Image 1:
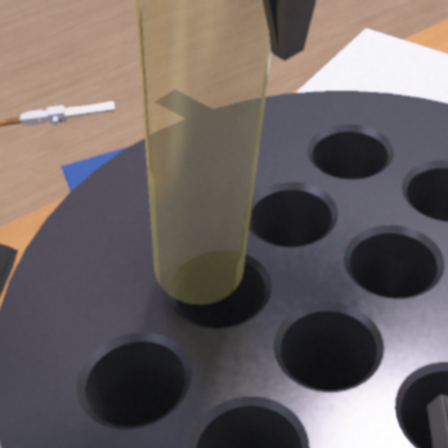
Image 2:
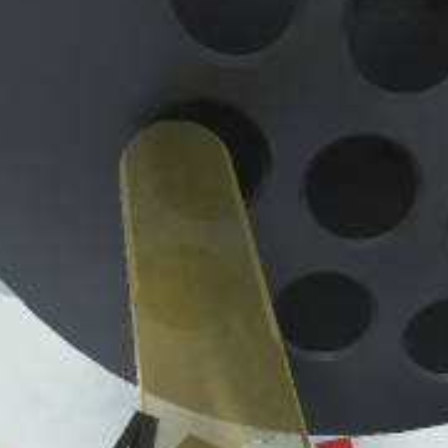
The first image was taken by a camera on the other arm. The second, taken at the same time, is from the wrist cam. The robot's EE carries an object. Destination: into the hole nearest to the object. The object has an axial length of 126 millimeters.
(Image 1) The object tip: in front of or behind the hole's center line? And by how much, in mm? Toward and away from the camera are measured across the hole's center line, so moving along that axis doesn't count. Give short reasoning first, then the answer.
Image 1: leading end at (199, 268), hole at (220, 287)
Image 2: leading end at (176, 172), hole at (206, 162)
Let g be the gap along the axis, d the offset away from image 1's camera, and s the offset to the right in image 1
s ≈ -5.8 mm
In image 1 it looks 7.4 mm out along the axis: 0.65 g + 0.76 d + 0.02 s = 7.4
In image 2 it looks 3.7 mm out along the axis: 0.44 g - 0.64 d - 0.63 s = 3.7
Solving: g = 6.5 mm, d = 4.4 mm
Answer: behind, 4.4 mm
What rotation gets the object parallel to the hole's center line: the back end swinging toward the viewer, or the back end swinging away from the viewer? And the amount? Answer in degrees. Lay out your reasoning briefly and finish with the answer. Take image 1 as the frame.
If it were straight, the object would be seen about 42° from end-on
It's seen about 34° from end-on
Its back end leans 42 - 34 = 8° toward the viewer, so its leading end points away from the viewer
Answer: away, 8°
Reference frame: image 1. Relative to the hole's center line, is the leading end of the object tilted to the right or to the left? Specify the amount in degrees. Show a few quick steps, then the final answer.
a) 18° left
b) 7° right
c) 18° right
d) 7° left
Leading end at (199, 268)
50 mm back along its center line: (202, 162)
If it were straight, that would be at (176, 144)
The difference has a component of 22.1 px to the right
At about 3.77 px/mm, that's 22.1 / 3.77 = 5.9 mm
Its back end leans asin(5.9 / 50) = 7° that way, so its leading end points to the left
Answer: d
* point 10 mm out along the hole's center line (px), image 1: (217, 267)
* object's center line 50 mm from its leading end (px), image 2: (198, 293)
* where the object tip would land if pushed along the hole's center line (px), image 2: (178, 160)
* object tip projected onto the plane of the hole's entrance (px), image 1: (201, 280)
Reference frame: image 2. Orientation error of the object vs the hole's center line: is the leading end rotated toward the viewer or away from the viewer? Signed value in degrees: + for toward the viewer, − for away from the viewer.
1
